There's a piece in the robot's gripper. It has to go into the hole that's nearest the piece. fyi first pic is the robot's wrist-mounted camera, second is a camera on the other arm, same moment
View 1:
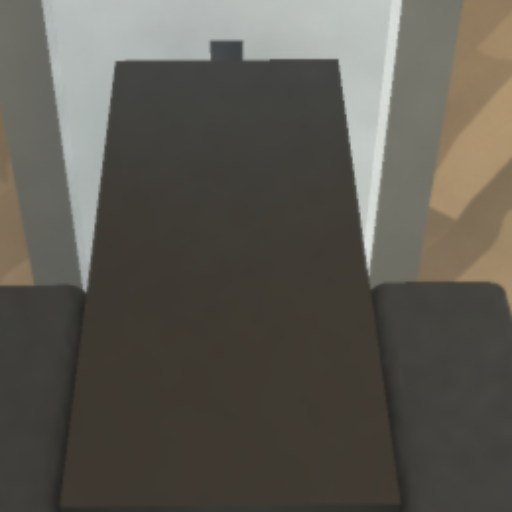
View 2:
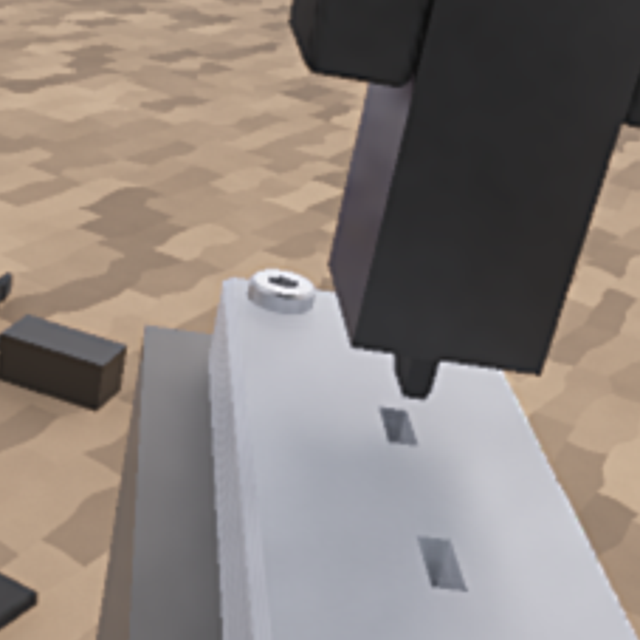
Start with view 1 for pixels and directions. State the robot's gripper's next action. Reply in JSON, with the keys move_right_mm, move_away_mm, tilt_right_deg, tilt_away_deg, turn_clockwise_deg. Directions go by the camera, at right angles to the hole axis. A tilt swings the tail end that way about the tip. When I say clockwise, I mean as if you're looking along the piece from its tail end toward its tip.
{"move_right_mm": 0.0, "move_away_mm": 0.0, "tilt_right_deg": 0, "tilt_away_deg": 0, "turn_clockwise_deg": 0}
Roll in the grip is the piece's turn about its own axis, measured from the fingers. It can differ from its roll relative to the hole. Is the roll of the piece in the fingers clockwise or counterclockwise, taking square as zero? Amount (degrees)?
0.0 deg
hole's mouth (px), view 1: (227, 74)
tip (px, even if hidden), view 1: (227, 105)
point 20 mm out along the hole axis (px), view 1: (228, 258)
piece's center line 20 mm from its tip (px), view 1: (228, 303)
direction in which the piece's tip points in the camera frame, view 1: [-0.01, -0.66, 0.75]
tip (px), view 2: (408, 385)
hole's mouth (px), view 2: (397, 425)
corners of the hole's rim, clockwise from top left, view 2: (377, 406), (406, 410), (419, 446), (388, 442)
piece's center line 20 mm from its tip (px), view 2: (471, 152)
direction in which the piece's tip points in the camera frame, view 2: [-0.16, 0.86, 0.49]
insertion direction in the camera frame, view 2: [-0.16, 0.86, 0.49]
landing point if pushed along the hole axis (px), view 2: (397, 425)
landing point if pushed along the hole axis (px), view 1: (227, 74)
